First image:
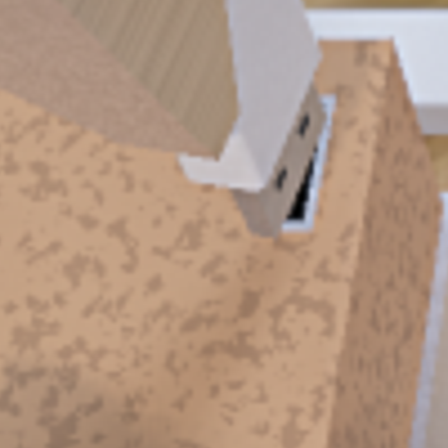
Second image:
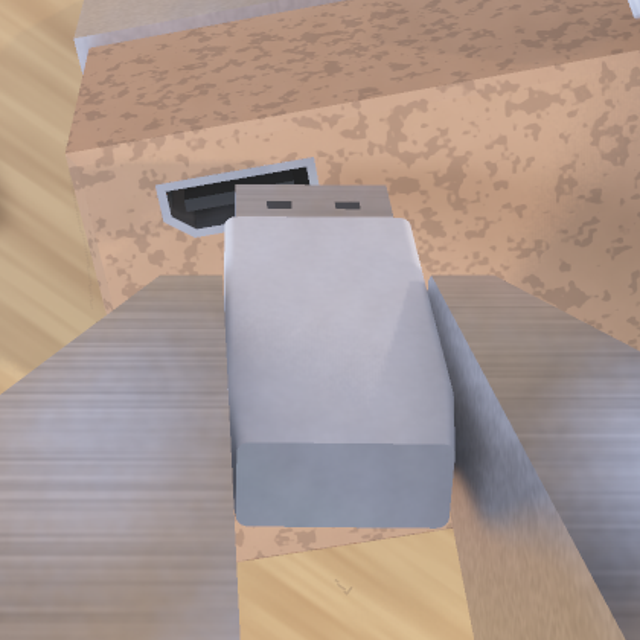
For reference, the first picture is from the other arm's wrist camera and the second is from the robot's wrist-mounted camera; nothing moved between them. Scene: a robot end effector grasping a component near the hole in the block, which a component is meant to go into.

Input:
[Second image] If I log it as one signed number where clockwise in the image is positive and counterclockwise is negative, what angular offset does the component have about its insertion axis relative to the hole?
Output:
11°
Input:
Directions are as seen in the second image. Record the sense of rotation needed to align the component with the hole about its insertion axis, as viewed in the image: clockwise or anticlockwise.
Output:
anticlockwise
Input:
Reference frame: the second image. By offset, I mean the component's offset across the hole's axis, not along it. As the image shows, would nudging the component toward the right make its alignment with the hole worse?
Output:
Yes
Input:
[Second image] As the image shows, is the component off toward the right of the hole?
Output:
Yes
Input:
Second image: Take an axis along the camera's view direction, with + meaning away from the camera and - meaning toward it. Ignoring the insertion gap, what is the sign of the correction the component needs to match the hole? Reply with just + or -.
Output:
+
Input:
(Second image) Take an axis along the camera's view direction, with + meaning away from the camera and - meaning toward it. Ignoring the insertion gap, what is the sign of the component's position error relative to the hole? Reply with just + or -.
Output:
-
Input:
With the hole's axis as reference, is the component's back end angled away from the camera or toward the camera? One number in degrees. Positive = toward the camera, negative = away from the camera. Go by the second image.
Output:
-2
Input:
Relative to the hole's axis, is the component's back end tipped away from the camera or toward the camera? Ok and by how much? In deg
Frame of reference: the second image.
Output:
away, 2°
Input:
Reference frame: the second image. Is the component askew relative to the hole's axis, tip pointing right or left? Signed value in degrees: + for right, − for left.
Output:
1
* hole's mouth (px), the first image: (292, 162)
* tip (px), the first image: (282, 175)
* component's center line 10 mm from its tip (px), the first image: (253, 111)
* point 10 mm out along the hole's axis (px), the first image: (267, 102)
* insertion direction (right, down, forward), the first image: [0.28, 0.51, 0.82]
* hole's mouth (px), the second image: (240, 199)
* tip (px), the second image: (309, 204)
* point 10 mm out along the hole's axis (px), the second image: (243, 247)
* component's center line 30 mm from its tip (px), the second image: (333, 398)
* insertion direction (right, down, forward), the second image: [0.00, -0.38, 0.93]
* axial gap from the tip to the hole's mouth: 7.7 mm
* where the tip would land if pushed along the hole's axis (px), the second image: (304, 170)
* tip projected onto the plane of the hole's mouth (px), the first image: (300, 220)
